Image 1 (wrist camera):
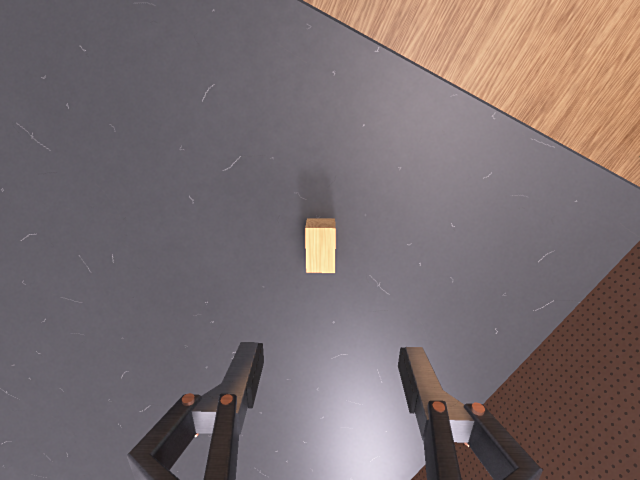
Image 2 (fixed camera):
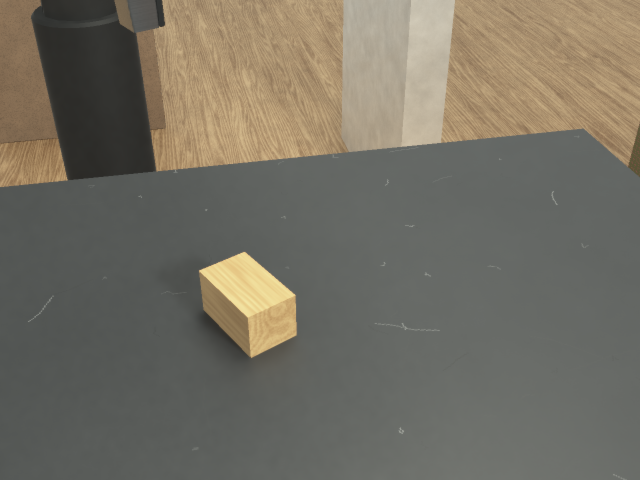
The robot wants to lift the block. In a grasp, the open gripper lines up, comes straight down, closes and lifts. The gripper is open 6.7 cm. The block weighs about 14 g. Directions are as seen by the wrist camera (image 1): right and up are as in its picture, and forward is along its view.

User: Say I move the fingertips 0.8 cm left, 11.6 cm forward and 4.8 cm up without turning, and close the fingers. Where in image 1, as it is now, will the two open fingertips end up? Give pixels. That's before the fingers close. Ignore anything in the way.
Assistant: [277, 249] and [356, 251]

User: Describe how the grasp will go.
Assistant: It's held firmly, and lifts cleanly.

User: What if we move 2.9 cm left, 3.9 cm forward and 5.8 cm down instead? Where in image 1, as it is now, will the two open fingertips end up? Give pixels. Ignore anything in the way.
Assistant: [227, 424] and [336, 428]

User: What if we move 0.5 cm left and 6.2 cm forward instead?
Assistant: [272, 321] and [370, 324]

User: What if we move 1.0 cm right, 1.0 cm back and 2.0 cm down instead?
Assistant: [281, 402] and [425, 407]

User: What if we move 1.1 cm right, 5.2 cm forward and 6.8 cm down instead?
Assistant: [294, 428] and [396, 431]
